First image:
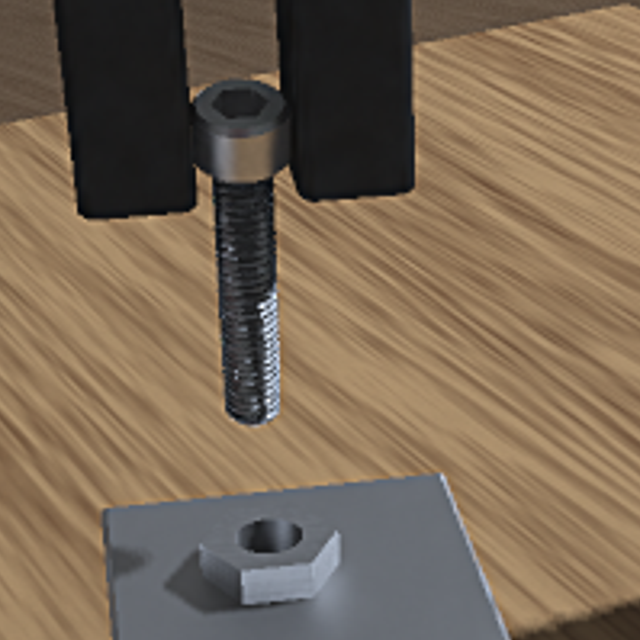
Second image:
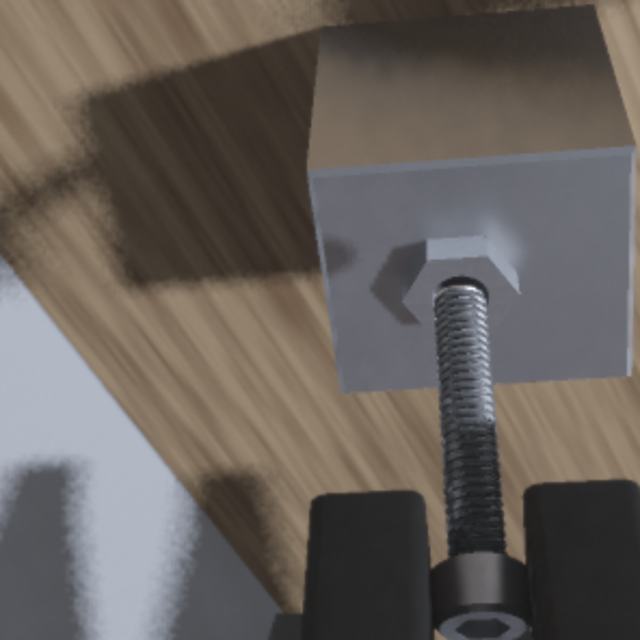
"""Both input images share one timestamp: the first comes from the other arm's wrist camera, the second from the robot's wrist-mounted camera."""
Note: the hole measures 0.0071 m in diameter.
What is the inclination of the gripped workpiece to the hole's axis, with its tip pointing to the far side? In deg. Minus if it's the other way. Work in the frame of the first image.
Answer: 15

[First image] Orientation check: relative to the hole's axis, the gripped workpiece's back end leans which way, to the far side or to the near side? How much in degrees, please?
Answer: Near side, 15 degrees

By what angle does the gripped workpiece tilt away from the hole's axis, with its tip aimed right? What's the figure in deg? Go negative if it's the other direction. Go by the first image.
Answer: -1

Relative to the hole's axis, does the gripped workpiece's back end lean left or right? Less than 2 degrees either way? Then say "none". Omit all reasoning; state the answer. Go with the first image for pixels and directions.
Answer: none

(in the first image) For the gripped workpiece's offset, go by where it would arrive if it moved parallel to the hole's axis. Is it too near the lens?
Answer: No

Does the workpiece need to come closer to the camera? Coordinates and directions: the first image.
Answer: Yes.

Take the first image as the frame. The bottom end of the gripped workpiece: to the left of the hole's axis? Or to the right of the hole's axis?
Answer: Left
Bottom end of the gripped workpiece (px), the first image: [252, 408]
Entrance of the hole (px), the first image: [269, 536]
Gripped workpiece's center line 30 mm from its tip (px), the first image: [242, 169]
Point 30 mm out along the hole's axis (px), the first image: [251, 268]
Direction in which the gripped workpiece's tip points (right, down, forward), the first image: [-0.02, 0.68, 0.74]
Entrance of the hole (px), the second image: [460, 298]
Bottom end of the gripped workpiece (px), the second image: [459, 298]
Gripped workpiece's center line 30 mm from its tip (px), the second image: [477, 554]
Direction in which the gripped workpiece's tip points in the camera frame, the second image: [-0.01, -0.75, 0.66]
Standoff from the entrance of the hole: 10.5 mm
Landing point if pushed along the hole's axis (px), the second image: [455, 242]
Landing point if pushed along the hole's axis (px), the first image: [258, 495]
